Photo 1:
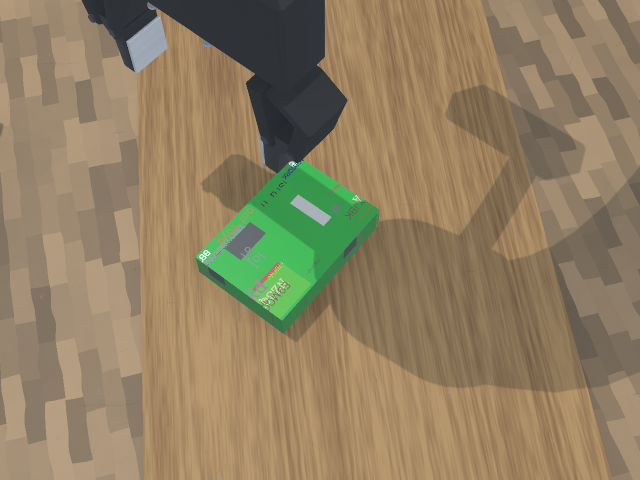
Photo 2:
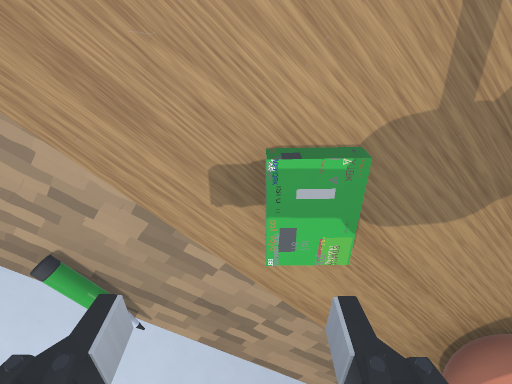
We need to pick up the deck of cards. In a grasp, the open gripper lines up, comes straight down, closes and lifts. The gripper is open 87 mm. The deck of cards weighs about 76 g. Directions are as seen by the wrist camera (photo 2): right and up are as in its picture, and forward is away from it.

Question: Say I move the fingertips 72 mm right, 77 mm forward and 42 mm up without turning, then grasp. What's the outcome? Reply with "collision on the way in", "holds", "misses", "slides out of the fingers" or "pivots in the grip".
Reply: collision on the way in

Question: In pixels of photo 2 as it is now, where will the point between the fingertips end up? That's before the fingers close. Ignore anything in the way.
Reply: [340, 206]
